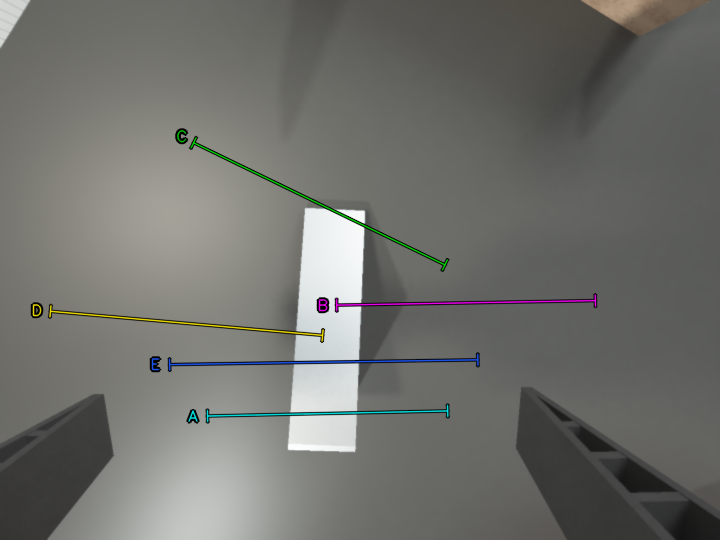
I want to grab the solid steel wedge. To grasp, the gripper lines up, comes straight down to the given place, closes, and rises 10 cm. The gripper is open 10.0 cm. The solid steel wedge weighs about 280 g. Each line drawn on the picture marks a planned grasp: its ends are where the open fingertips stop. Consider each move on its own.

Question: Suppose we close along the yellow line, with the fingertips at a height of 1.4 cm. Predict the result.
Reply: A finger hits the solid steel wedge on the way in.

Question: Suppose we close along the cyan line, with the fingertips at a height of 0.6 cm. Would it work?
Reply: Yes.
